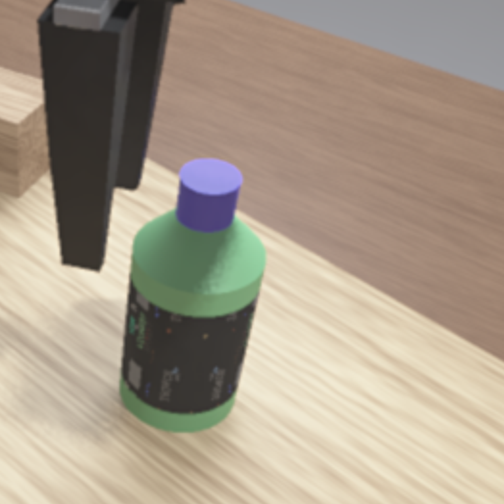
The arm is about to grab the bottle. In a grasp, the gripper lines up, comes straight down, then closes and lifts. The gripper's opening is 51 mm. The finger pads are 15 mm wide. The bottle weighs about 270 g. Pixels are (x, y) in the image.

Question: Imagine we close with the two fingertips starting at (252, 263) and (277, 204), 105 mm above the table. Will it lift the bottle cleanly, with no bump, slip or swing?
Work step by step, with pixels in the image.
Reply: Way in: a finger hits the bottle at (238, 251).
Answer: No.
